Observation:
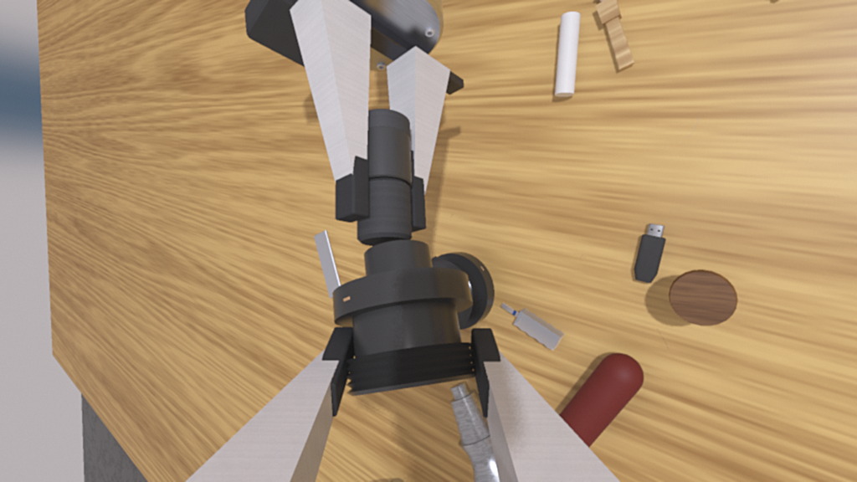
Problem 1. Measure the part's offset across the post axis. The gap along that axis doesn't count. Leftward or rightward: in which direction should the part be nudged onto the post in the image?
Leftward

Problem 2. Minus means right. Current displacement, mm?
-5.0 mm

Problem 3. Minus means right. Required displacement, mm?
5.0 mm

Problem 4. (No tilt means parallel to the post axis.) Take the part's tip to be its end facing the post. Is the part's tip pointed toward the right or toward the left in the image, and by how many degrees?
Toward the left, 5°

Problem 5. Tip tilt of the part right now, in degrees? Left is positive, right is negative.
+5°

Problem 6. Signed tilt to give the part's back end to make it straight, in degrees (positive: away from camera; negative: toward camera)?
+8°

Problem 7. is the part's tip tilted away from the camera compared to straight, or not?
yes

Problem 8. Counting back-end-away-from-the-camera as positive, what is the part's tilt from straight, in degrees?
-8 degrees
